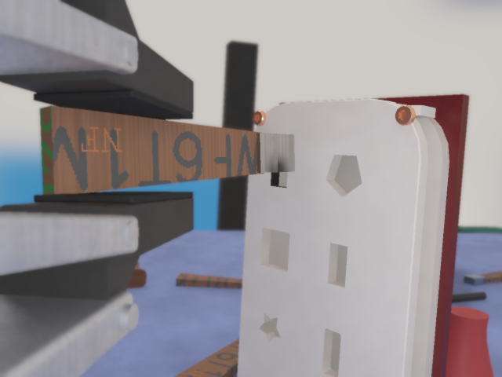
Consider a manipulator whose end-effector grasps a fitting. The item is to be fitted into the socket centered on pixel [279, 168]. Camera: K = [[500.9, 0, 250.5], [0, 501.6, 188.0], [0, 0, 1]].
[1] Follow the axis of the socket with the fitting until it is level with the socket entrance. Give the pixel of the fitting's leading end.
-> x=305, y=154

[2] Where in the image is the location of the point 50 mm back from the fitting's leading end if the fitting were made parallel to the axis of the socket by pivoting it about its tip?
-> x=159, y=145

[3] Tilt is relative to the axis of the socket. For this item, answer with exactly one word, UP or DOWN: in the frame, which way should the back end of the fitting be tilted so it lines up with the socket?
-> UP

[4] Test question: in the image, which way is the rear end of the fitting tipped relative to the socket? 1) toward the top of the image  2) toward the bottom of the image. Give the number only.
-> 2

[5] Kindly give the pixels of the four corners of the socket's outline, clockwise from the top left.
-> x=272, y=150, x=288, y=150, x=286, y=188, x=270, y=186

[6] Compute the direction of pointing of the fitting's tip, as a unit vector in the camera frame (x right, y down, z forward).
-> [0.72, -0.04, 0.70]

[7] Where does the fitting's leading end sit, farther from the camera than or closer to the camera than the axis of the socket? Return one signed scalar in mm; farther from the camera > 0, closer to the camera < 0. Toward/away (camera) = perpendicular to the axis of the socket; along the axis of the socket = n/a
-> -12

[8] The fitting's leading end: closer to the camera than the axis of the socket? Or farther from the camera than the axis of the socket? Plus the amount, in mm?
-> Closer, 12 mm

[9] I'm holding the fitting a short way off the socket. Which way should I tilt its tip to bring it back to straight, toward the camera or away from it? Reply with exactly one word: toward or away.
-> toward

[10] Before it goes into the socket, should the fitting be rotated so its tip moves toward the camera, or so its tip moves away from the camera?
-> It should be rotated so its tip moves toward the camera.
